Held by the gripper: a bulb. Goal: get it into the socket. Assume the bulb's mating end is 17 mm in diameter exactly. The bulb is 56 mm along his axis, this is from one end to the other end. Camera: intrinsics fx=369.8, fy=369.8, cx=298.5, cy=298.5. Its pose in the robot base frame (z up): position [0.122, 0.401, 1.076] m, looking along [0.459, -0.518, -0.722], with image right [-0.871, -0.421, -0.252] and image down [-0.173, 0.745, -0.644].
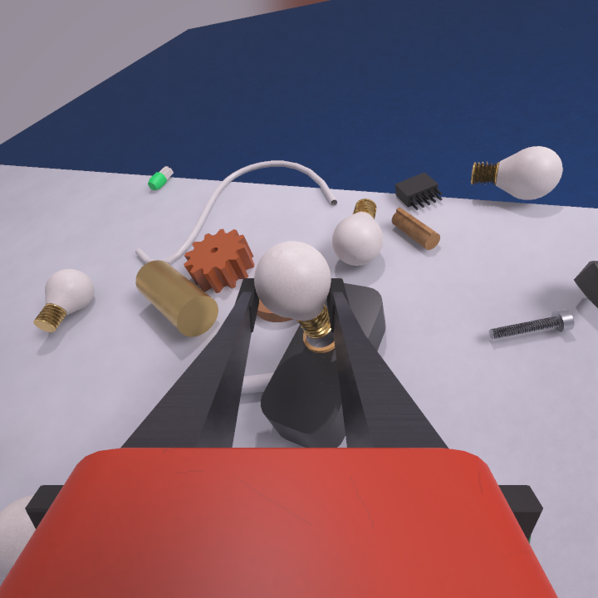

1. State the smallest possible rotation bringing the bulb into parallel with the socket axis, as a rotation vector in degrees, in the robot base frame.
[3, -6, 0]
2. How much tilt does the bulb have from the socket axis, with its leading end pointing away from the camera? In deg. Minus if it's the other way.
-2
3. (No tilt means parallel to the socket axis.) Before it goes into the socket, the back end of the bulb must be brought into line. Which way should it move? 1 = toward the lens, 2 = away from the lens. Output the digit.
1
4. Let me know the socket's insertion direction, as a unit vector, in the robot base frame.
[0.00, 0.00, -1.00]
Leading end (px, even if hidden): [318, 326]
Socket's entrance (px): [321, 334]
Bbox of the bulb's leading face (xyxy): [305, 315, 332, 338]
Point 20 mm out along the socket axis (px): [313, 312]
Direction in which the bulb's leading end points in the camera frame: [0.36, 0.62, 0.69]
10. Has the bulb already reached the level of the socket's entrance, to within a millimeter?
No
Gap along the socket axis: 7 mm
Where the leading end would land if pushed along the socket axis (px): [321, 334]
